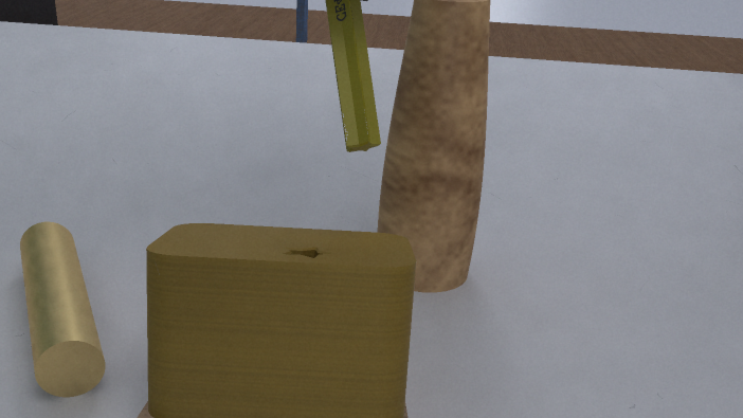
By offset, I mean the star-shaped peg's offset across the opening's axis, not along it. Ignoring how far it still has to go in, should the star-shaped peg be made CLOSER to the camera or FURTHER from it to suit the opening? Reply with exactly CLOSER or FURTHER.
CLOSER

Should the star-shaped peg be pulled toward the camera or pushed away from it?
pulled

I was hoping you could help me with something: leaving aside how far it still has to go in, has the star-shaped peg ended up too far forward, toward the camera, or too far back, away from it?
back

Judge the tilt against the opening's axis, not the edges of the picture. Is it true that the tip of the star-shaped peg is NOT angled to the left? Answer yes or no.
yes

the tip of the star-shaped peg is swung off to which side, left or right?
right

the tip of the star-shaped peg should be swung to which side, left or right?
left

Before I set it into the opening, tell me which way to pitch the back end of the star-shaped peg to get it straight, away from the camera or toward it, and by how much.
Toward the camera by 19°

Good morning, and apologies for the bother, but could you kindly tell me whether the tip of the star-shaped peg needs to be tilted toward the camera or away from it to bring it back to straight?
Away

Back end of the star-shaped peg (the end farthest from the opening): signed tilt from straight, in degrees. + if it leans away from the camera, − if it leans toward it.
19°

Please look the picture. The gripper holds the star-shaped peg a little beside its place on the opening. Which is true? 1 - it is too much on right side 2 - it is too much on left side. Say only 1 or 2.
1
